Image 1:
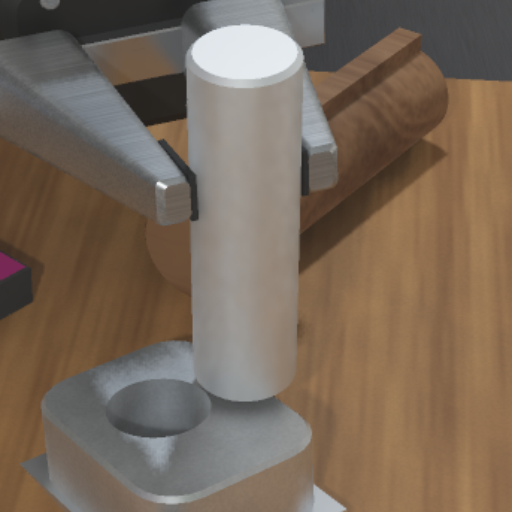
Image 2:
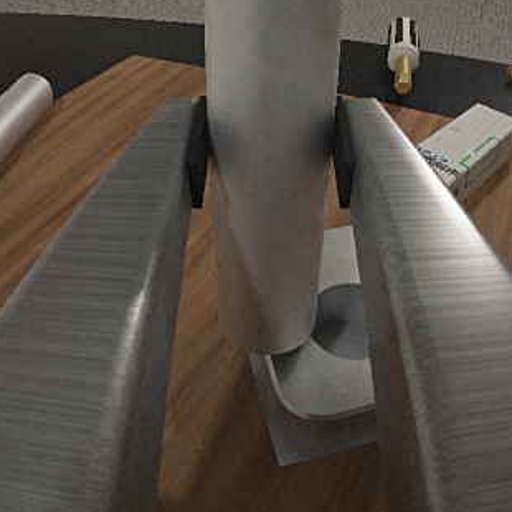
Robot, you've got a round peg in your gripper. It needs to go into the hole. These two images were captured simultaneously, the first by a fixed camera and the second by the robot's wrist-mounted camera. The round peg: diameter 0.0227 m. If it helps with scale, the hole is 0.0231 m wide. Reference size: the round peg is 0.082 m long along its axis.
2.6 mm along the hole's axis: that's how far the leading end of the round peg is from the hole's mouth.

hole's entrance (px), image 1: (158, 407)
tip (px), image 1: (244, 371)
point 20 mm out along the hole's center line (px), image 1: (152, 329)
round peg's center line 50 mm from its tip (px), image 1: (244, 186)
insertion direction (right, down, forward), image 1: [0.07, 0.86, 0.50]
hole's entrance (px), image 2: (353, 319)
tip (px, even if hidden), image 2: (266, 321)
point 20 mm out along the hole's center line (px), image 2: (364, 269)
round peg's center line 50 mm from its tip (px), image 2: (270, 133)
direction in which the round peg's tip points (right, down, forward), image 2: [-0.02, 0.87, 0.49]
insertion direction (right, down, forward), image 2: [0.00, 0.79, 0.62]
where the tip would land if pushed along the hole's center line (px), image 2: (266, 326)
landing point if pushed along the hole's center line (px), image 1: (245, 381)
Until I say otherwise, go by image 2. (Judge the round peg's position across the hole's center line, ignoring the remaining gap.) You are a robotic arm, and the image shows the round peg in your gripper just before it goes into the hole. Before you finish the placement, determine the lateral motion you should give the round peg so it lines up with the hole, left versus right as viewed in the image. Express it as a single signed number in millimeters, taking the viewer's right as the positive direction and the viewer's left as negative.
+21 mm
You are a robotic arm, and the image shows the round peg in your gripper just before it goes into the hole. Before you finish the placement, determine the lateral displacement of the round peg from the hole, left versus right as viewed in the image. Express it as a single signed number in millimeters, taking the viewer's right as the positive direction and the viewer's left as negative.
-21 mm
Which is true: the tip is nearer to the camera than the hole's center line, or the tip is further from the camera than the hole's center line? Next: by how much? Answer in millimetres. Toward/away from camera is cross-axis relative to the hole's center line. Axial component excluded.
nearer, 5 mm
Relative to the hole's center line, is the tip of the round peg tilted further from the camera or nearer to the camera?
nearer
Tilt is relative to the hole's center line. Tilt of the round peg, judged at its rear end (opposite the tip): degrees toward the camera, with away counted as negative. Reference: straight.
-9°
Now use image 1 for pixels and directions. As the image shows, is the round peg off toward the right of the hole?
Yes
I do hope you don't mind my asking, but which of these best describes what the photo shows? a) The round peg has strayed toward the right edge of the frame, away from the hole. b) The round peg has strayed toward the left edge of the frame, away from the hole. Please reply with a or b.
a
